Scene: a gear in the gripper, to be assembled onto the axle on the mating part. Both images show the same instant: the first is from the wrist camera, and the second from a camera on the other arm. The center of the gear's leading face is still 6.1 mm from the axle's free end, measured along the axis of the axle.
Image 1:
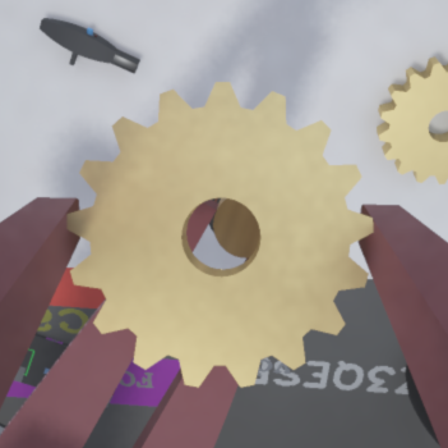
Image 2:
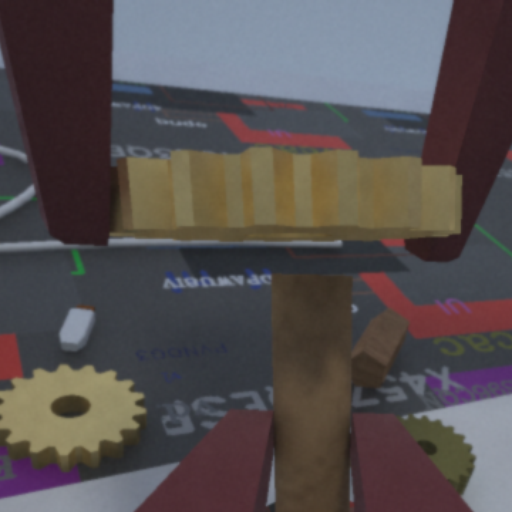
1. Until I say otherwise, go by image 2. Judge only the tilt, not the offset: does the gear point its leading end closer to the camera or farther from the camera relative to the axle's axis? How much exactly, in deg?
0 degrees

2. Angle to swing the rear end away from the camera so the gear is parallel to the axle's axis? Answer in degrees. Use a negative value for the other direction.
0

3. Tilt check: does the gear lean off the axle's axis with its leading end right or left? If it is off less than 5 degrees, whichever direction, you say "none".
none

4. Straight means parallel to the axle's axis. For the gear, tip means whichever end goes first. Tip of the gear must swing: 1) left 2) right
1

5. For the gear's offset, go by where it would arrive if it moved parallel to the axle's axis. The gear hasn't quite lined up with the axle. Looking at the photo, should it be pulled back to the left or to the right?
It should be pulled back to the right.

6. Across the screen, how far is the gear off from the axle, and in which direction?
3.8 mm to the left

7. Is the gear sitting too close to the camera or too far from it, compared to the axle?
Too close

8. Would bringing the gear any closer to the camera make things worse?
Yes

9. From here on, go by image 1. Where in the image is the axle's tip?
(246, 225)

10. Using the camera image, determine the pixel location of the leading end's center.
(223, 232)

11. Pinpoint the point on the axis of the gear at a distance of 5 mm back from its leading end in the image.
(222, 235)

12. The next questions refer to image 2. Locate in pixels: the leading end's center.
(288, 235)

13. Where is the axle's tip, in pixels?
(312, 275)

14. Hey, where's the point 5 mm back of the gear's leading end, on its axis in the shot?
(287, 202)

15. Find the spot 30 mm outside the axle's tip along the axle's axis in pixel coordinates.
(311, 78)

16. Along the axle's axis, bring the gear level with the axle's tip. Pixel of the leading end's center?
(289, 274)

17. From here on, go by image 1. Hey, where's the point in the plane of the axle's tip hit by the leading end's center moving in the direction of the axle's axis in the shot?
(223, 229)

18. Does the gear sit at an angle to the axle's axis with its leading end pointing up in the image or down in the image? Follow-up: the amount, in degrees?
1 degree down
